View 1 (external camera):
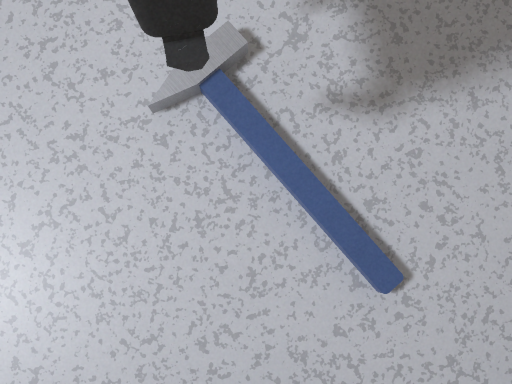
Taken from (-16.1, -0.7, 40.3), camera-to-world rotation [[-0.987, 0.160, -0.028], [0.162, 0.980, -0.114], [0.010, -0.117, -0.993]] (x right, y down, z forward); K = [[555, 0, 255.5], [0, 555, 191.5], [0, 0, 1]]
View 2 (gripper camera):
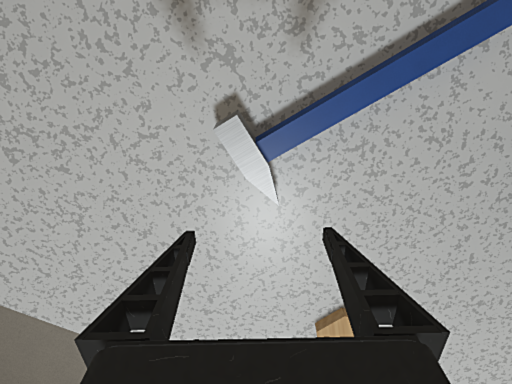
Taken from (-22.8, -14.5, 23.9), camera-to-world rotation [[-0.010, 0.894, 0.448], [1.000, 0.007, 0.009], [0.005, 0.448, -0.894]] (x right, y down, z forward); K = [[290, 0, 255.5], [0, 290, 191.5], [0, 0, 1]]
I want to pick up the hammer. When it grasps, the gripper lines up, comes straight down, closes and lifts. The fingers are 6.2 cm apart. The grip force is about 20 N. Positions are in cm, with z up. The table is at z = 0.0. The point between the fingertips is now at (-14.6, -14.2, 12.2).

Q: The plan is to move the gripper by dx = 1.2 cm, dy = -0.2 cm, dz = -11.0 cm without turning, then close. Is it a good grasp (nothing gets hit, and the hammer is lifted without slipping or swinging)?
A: Yes

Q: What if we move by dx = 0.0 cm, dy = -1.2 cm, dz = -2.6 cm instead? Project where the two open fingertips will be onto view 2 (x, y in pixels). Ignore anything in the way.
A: (183, 209) and (292, 206)

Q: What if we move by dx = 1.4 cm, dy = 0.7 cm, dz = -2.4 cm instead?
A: (217, 232) and (323, 230)

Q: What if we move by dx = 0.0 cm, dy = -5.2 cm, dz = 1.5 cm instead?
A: (72, 256) and (212, 252)

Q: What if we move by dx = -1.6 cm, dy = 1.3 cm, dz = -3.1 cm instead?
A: (226, 181) and (337, 178)

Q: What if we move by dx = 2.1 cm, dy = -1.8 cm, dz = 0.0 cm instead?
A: (164, 270) and (283, 267)

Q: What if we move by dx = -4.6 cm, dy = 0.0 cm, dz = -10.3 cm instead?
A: (215, 103) and (300, 101)

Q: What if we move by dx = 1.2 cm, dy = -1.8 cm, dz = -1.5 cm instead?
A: (169, 238) and (282, 235)

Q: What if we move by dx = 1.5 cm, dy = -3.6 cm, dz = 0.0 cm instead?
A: (127, 261) and (248, 258)
